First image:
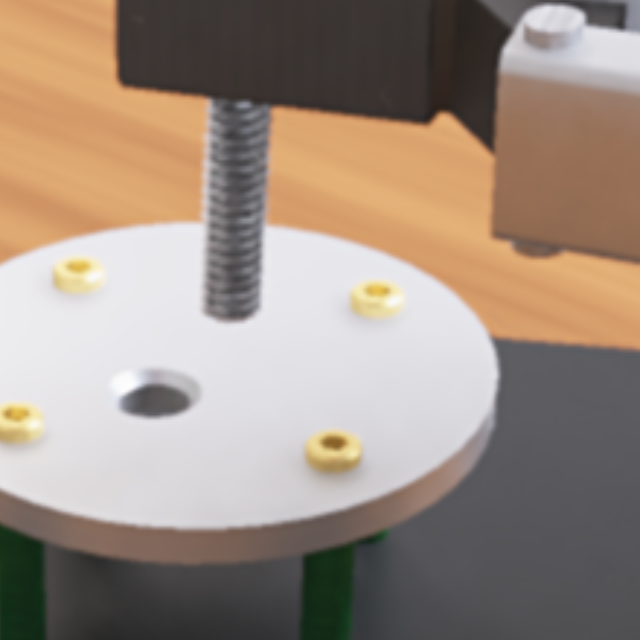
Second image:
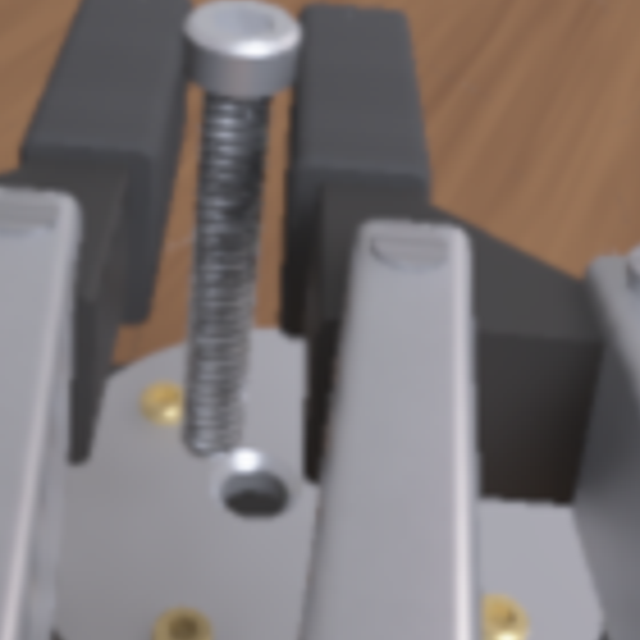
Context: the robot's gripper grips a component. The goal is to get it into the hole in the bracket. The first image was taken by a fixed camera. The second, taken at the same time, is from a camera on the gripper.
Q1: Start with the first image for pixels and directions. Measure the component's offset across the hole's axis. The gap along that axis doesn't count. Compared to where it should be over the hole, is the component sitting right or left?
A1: right
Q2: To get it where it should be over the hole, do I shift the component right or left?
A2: left
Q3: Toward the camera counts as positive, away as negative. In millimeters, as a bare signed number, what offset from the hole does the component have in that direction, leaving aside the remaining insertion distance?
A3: 7
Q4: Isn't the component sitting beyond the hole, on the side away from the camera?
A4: No
